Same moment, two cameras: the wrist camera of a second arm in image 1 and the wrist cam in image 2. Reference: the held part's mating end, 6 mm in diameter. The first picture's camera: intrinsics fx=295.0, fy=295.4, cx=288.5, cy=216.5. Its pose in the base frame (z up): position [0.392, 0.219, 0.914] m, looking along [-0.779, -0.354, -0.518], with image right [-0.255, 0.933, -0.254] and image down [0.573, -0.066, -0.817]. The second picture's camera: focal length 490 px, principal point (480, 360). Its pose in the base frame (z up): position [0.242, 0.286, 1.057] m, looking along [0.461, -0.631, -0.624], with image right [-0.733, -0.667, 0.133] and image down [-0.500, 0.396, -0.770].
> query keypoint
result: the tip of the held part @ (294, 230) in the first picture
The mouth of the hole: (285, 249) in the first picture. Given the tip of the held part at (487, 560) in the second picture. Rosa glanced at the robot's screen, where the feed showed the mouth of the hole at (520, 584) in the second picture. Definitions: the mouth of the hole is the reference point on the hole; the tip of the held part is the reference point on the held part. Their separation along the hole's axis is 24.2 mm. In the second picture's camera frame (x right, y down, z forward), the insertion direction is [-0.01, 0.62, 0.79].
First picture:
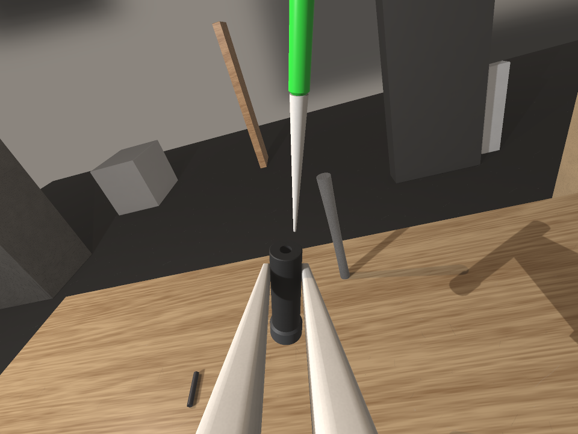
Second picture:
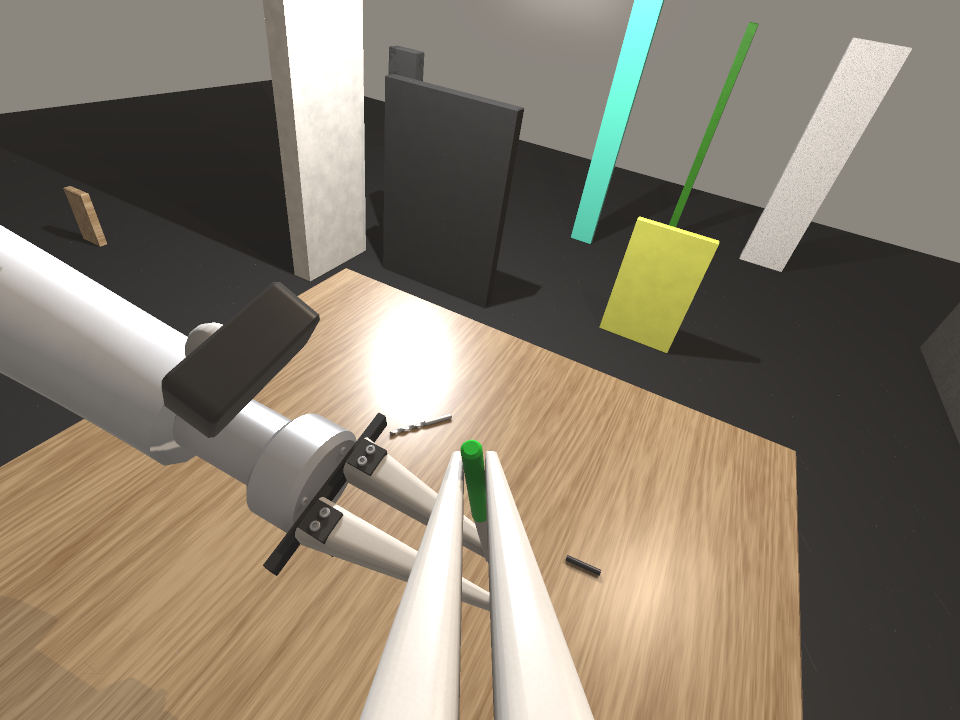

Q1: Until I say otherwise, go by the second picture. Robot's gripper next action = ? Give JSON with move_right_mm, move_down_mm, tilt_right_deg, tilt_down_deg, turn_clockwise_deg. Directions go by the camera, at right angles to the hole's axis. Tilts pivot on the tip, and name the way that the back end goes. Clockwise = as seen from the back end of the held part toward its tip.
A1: {"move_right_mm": 17.2, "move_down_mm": 4.6, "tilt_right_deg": 4, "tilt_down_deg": 1, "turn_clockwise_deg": 0}
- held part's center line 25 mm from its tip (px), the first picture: (296, 178)
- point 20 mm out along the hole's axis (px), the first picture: (285, 216)
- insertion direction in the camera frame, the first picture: [0.00, 0.84, 0.54]
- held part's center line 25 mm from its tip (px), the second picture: (484, 542)
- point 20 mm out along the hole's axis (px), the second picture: (524, 573)
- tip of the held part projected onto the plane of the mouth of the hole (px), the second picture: (486, 574)
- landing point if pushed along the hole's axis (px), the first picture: (294, 273)
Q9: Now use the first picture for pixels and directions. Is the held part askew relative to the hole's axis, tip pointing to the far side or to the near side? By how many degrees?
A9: 4° to the far side
